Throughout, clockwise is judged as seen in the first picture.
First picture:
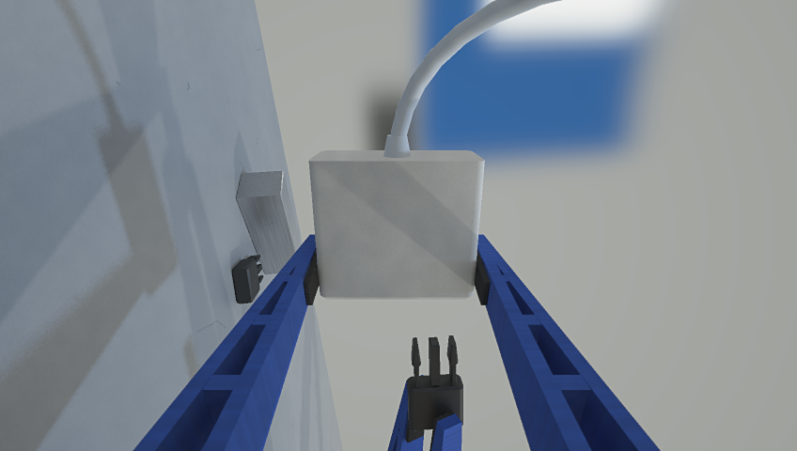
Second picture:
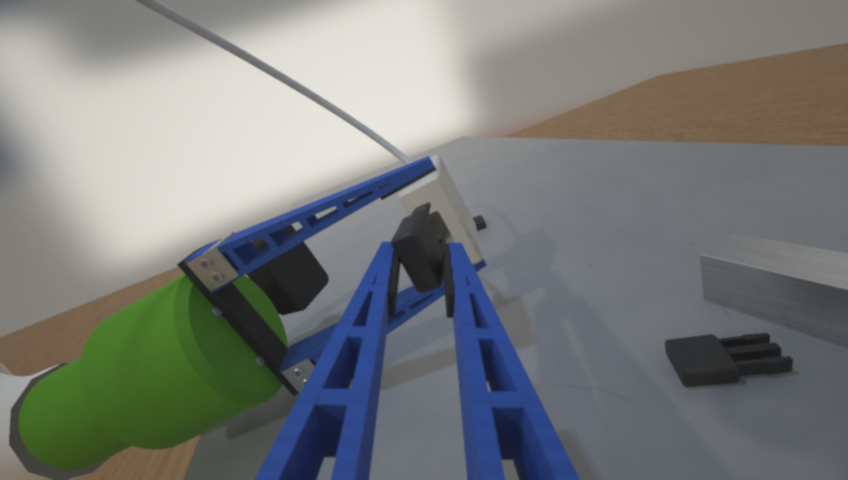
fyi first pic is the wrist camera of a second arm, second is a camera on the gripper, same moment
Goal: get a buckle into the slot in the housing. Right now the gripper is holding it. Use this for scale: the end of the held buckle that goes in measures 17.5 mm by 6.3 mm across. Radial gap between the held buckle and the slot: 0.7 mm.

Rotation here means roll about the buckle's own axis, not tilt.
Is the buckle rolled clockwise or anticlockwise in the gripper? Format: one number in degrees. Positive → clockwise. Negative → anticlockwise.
27
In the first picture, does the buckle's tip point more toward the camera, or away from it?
Toward
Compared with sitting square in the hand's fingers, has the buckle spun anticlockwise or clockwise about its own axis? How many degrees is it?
Clockwise, 27 degrees
